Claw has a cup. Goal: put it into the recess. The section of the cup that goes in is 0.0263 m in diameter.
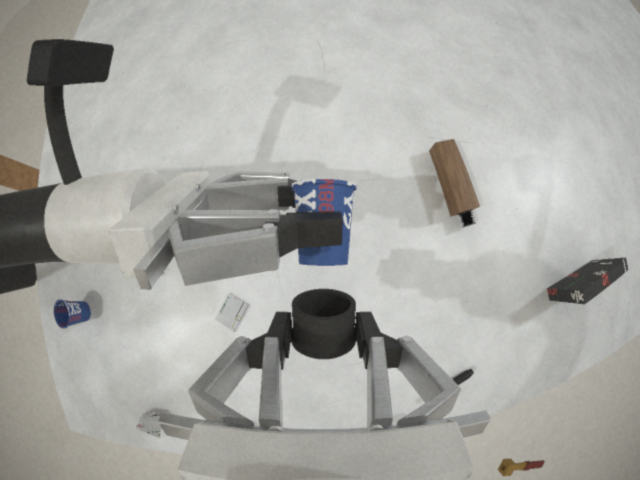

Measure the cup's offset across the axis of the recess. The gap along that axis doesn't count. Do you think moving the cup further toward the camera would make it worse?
No
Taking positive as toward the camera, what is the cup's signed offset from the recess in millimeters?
-4.6 mm
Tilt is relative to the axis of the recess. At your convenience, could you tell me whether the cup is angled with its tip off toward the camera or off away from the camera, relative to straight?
Toward
